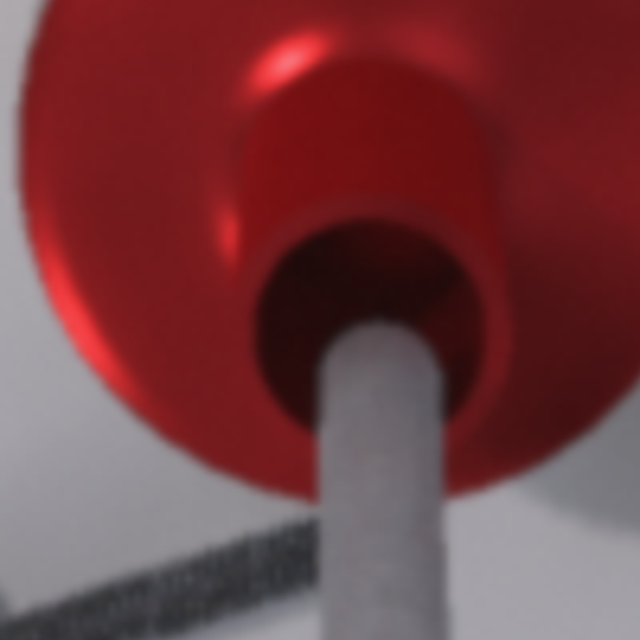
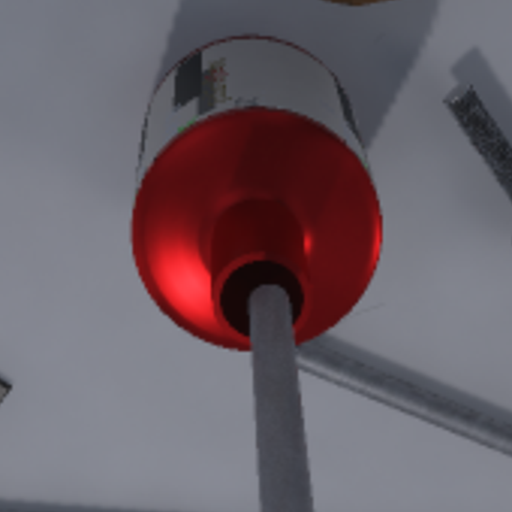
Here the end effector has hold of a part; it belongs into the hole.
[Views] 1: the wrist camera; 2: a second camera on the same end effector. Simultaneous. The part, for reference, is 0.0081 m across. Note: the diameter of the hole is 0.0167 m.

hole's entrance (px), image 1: (370, 336)
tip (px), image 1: (380, 381)
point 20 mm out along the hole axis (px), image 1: (370, 445)
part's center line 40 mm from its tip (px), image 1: (384, 623)
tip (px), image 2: (269, 303)
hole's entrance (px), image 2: (261, 300)
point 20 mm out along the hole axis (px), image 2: (265, 342)
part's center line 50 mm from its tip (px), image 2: (279, 422)
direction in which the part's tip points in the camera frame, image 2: [-0.04, -0.51, 0.86]
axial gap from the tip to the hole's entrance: 4 mm
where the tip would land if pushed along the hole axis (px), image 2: (268, 294)
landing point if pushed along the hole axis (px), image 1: (379, 358)

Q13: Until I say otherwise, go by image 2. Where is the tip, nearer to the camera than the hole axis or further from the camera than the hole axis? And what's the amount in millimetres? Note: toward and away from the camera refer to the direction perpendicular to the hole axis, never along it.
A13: nearer, 1 mm

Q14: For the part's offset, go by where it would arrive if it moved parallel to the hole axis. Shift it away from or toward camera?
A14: Away
